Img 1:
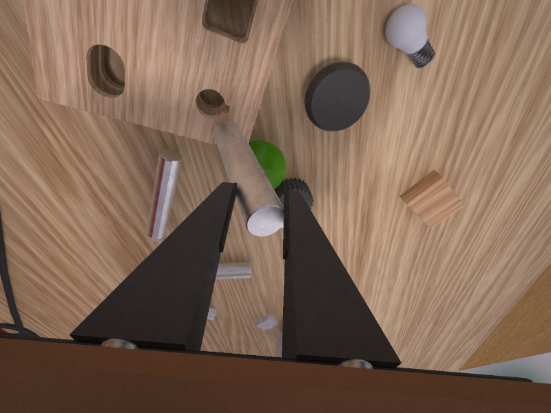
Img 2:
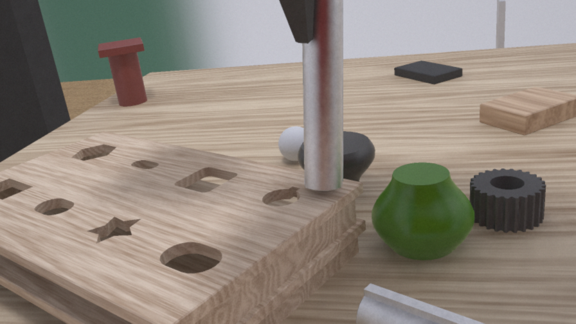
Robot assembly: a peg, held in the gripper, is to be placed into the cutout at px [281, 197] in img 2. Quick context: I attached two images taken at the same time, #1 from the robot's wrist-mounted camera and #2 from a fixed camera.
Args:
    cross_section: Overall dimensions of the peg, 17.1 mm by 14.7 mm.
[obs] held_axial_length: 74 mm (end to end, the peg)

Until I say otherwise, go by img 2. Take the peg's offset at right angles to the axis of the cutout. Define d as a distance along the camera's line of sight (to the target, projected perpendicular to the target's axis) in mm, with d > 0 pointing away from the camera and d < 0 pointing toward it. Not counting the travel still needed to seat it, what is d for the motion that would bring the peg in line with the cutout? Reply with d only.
-1.3
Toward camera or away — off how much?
1.3 mm away from the camera.
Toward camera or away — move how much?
1.3 mm toward the camera.
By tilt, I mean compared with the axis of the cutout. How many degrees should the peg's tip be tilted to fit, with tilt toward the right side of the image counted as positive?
5.4°
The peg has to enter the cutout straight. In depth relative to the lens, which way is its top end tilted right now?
Away from the lens
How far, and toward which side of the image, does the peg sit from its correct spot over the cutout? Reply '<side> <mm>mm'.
right 16.8mm
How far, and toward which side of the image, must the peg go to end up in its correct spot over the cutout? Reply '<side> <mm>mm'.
left 16.8mm
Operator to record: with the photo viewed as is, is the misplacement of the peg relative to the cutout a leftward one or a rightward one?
Rightward
